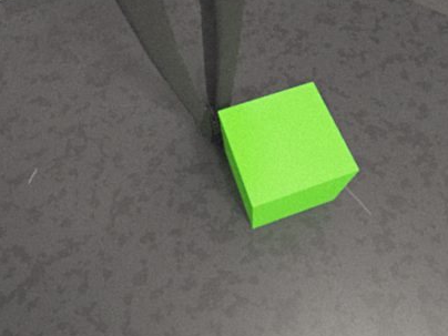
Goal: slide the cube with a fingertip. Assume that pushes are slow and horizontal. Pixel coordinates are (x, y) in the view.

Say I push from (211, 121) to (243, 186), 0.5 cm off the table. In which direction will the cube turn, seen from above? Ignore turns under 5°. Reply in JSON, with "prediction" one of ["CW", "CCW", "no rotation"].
{"prediction": "CCW"}
